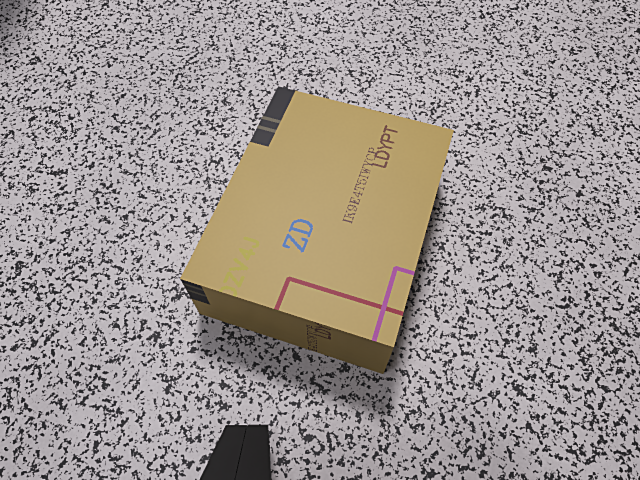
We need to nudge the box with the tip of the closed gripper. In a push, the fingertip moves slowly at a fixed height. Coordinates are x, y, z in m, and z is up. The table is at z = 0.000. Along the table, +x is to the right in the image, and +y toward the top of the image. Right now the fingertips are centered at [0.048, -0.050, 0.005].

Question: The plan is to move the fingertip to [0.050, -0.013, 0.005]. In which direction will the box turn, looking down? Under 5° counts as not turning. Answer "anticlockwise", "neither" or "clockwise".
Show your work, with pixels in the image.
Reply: The push goes from [248, 438] to [265, 294].
In the image, it goes mostly up.
The center of mass is at [327, 221]. Projected to the push's height, it's at [327, 232].
The push's line passes left of the center of mass.
Pushing up, left of the center of mass, turns it clockwise.
Answer: clockwise
